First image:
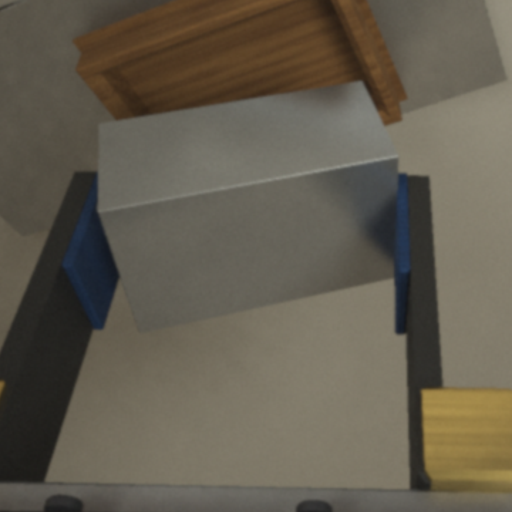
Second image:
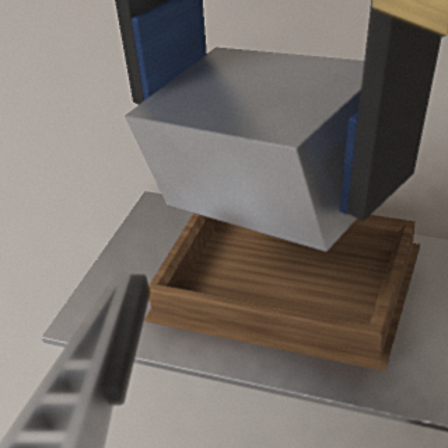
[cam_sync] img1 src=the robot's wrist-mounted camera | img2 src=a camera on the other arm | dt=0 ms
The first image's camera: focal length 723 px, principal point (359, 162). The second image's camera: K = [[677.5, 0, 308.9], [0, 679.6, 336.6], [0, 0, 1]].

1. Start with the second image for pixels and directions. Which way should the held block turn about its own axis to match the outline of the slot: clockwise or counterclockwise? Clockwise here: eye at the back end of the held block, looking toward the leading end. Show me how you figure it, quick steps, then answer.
Across its leading end, its midline runs from (239, 226) to (319, 149)
Matched to the slot, that would run from (259, 229) to (300, 148)
So it's rolled about 20° clockwise
=> Counterclockwise
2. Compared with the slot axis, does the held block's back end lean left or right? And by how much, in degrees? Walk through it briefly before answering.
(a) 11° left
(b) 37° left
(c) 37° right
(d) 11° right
Leading end at (281, 186)
20 mm back along its center line: (258, 117)
If it were straight, that would be at (275, 117)
The difference has a component of 16.3 px left
At about 4.19 px/mm, that's 16.3 / 4.19 = 3.9 mm
Its back end leans asin(3.9 / 20) = 11° that way, so its leading end points right
=> a
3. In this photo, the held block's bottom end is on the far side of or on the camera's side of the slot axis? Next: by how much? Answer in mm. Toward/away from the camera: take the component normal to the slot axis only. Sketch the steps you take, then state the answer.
The second image: leading end at (281, 186), slot at (285, 253)
The first image: leading end at (244, 164), slot at (246, 97)
Let g be the gap along the axis, d the offset away from the second image's camera, and s the offset to the right in the second image
s ≈ 0.7 mm
In the second image it looks 17.3 mm out along the axis: 0.74 g + 0.68 d = 17.3
In the first image it looks 0.7 mm across the axis (right is positive): 0.78 d - 0.63 s = 0.7
Solving: g = 22.0 mm, d = 1.5 mm
=> 1.5 mm to the far side
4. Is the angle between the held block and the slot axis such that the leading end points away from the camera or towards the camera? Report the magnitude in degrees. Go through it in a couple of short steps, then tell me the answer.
If it were straight, the held block would be seen about 53° from end-on
It's seen about 58° from end-on
Its back end leans 58 - 53 = 5° away from the camera, so its leading end points towards the camera
=> 5° towards
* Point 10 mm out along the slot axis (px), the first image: (244, 124)
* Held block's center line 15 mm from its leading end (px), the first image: (254, 208)
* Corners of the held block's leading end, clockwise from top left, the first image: (99, 123), (361, 80), (363, 198), (135, 242)
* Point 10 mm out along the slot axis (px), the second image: (282, 226)
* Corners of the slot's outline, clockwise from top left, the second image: (215, 198), (398, 227), (369, 320), (165, 281)
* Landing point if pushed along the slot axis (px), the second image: (287, 250)
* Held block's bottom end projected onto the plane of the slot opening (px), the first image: (249, 102)
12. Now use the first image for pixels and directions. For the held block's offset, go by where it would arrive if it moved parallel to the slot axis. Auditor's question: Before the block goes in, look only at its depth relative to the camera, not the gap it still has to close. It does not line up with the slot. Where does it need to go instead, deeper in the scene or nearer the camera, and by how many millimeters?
Nearer the camera, 1.4 mm
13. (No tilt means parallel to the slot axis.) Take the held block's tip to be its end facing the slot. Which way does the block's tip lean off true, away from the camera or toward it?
Away
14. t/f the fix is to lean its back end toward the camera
false
